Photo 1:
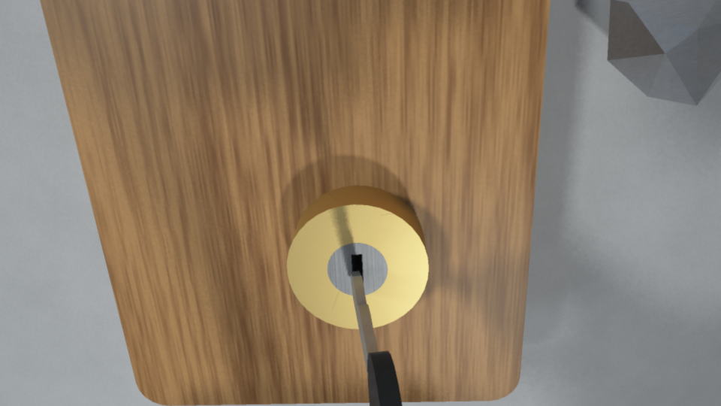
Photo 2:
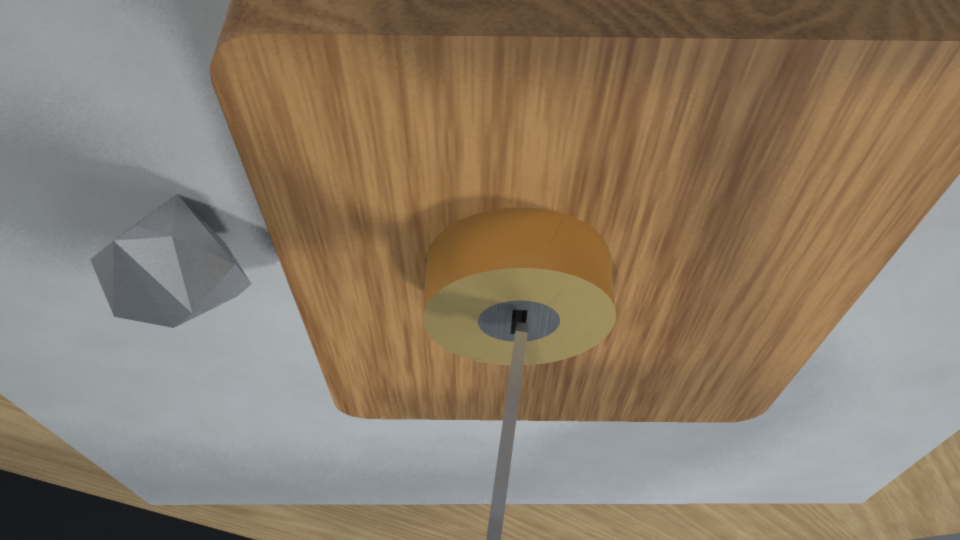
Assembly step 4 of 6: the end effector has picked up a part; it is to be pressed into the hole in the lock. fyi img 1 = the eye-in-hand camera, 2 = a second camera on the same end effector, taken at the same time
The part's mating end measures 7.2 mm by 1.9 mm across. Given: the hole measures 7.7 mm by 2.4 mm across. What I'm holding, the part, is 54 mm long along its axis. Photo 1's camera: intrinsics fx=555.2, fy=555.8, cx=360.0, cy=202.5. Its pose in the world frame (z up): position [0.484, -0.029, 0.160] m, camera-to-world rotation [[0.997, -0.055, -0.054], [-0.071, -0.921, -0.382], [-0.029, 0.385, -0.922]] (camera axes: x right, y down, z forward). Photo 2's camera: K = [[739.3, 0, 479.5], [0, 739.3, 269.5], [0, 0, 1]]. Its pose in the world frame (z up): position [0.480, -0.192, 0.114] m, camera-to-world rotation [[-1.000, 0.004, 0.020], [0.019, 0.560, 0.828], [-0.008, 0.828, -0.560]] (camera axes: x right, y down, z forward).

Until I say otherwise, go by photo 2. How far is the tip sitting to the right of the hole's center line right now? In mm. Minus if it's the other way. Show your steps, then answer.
Tip at [522, 326], hole at [518, 321]
Gap along the axis ≈ 1.2 mm
Pushed straight in, it lands at [522, 319]
Its miss has a component of 3.6 px to the right
Scale that way ≈ 6.24 px/mm
Offset = 3.6 / 6.24 = 0.6 mm
=> 0.6

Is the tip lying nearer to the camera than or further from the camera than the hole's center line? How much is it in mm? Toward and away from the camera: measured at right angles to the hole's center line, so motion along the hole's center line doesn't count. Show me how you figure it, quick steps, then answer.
Photo 2: tip at [522, 326], hole at [518, 321]
Photo 1: tip at [355, 275], hole at [357, 270]
Let g be the gap along the axis, d the offset away from photo 2's camera, and s the offset to the right in photo 2
s ≈ 0.6 mm
In photo 2 it looks 0.7 mm out along the axis: 0.87 g + 0.5 d = 0.7
In photo 1 it looks 1.3 mm out along the axis: 0.49 g - 0.86 d + 0.15 s = 1.3
Solving: g = 1.2 mm, d = -0.7 mm
=> 0.7 mm nearer

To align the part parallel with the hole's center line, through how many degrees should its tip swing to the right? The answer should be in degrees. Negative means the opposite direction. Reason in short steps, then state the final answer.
Tip at [522, 326]
30 mm back along its center line: [496, 516]
If it were straight, that would be at [528, 517]
The difference has a component of 31.0 px to the left
At about 7.32 px/mm, that's 31.0 / 7.32 = 4.2 mm
Its rear end leans asin(4.2 / 30) = 8° that way, so its tip points to the right
=> -8
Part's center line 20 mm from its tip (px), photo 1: [366, 328]
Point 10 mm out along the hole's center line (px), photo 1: [355, 294]
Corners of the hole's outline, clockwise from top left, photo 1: [351, 254], [362, 254], [363, 285], [352, 285]
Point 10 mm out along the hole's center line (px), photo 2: [520, 378]
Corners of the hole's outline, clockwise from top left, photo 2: [512, 309], [527, 309], [525, 333], [510, 333]
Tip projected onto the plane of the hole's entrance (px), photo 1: [355, 273]

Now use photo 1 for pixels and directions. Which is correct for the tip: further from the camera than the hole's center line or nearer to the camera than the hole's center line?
Further

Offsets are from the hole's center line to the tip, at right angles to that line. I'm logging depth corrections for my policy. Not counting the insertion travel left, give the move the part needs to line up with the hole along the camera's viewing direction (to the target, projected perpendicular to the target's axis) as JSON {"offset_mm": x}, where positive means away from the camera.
{"offset_mm": -0.8}
